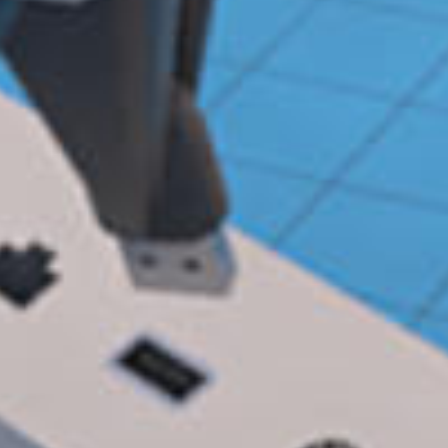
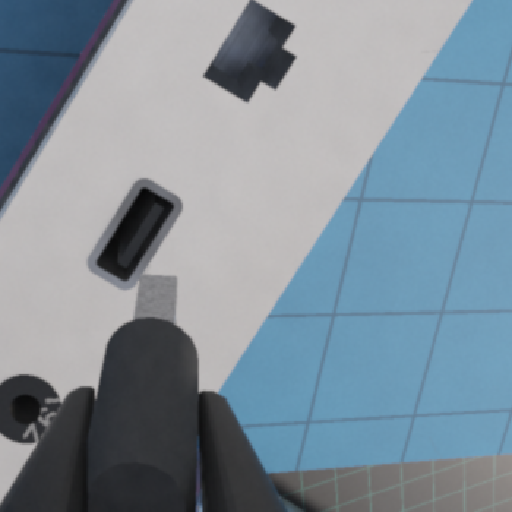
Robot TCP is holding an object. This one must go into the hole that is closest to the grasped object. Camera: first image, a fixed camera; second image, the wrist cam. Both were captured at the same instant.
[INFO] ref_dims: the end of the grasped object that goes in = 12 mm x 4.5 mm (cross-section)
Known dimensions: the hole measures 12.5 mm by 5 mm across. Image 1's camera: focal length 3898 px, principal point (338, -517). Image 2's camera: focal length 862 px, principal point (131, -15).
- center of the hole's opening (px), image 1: (161, 370)
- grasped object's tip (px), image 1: (186, 280)
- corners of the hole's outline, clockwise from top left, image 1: (112, 362), (142, 335), (210, 378), (179, 405)
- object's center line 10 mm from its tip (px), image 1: (167, 223)
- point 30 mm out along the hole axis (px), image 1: (86, 187)
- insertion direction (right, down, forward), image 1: [0.26, 0.81, 0.53]
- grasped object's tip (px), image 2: (157, 320)
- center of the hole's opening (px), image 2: (134, 234)
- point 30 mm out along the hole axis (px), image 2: (126, 353)
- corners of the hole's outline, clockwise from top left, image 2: (142, 185), (175, 204), (126, 283), (94, 264)
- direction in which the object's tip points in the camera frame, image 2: [0.09, -0.18, 0.98]
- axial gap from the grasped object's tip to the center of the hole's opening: 12 mm
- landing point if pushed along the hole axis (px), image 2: (157, 277)
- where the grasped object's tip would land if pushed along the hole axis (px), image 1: (214, 351)

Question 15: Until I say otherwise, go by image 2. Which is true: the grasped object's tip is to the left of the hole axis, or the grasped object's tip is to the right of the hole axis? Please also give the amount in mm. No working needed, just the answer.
right, 3 mm

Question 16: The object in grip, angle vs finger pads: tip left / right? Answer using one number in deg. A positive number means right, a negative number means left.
3.3

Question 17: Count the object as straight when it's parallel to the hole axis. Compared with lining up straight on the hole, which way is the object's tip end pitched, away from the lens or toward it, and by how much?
Toward the lens, 5.0°

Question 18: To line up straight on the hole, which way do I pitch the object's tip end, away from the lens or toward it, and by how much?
Away from the lens, 5.0°

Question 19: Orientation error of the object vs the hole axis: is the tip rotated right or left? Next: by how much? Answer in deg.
right, 3.2°

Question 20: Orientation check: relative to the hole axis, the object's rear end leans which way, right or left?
left

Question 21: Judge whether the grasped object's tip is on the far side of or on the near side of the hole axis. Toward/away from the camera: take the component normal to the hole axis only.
far side

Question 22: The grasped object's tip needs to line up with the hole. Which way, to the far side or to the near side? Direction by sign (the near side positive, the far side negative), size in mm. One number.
6

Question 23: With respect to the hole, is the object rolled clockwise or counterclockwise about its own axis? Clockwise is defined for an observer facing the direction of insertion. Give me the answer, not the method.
counterclockwise

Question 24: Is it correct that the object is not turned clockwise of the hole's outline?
Yes

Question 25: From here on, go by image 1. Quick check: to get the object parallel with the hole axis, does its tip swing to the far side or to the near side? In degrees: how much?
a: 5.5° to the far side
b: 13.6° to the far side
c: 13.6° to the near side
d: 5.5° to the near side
d

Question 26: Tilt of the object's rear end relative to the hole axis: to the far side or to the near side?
near side

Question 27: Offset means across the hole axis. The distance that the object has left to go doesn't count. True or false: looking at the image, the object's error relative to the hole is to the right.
True

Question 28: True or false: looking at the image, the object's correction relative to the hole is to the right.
False
